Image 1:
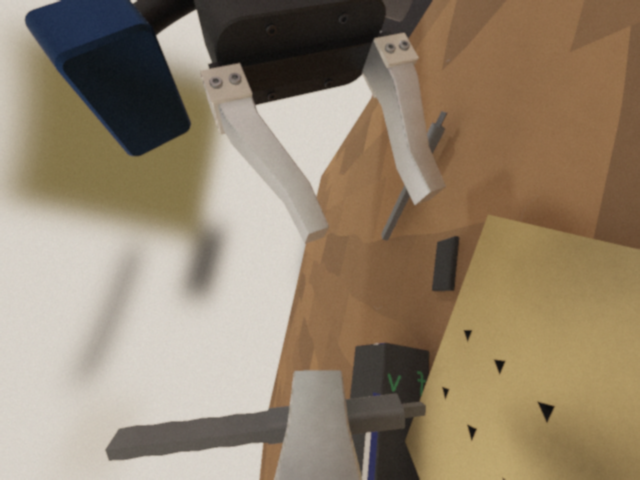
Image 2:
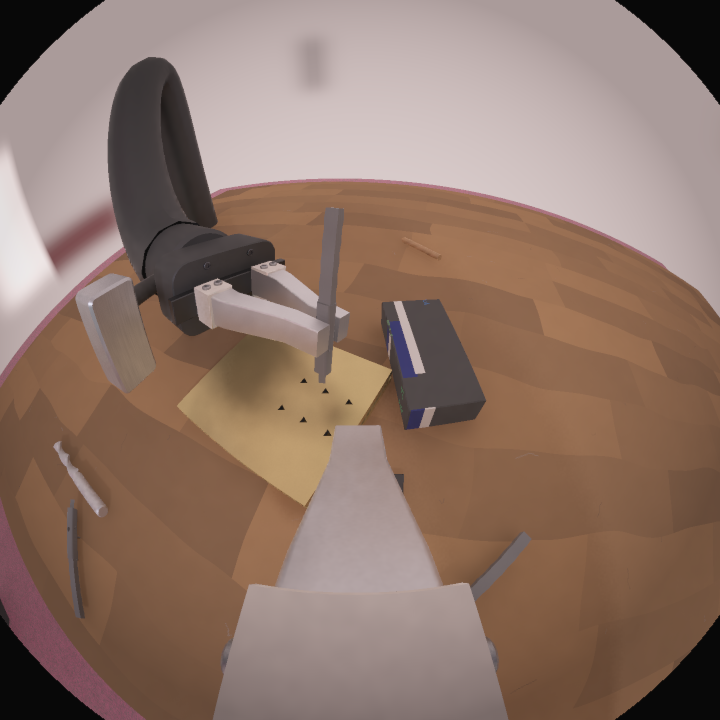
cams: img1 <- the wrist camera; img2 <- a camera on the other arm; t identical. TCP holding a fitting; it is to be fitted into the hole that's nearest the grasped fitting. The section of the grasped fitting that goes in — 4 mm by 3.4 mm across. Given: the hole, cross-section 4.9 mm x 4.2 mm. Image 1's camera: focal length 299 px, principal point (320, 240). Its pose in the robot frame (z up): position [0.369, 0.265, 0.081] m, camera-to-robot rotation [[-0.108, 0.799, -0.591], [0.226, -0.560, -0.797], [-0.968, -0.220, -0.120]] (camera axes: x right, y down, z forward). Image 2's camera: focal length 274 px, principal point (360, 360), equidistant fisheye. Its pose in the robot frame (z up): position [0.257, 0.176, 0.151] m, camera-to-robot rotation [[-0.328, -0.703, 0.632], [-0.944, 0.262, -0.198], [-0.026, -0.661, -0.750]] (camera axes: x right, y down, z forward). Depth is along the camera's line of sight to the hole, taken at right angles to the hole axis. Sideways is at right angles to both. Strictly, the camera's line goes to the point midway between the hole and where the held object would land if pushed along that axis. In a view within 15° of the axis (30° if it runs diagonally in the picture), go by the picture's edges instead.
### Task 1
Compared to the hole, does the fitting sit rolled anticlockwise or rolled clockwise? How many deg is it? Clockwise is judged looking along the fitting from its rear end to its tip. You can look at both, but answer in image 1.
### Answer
Hard to tell from this view: somewhere between 9 degrees clockwise and 19 degrees anticlockwise. A closer look or another angle would help.

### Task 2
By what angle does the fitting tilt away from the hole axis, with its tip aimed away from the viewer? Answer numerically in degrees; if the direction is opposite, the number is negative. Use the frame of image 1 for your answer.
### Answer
-11

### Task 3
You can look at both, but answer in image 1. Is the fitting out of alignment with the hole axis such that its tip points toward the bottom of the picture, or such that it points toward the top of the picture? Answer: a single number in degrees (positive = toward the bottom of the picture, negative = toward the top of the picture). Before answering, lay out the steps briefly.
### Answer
Tip at (424, 407)
50 mm back along its center line: (261, 426)
If it were straight, that would be at (263, 380)
The difference has a component of 47.1 px toward the bottom of the picture
At about 3.93 px/mm, that's 47.1 / 3.93 = 12.0 mm
Its rear end leans asin(12.0 / 50) = 14° that way, so its tip points toward the top of the picture
Answer: -14
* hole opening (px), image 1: (471, 431)
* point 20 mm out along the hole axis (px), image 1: (411, 422)
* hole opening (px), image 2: (325, 391)
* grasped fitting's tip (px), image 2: (322, 381)
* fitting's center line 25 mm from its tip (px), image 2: (324, 343)
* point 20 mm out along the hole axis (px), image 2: (321, 371)
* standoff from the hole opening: 15.9 mm
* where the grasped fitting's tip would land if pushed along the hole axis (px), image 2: (325, 397)
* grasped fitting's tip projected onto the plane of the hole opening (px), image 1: (471, 415)
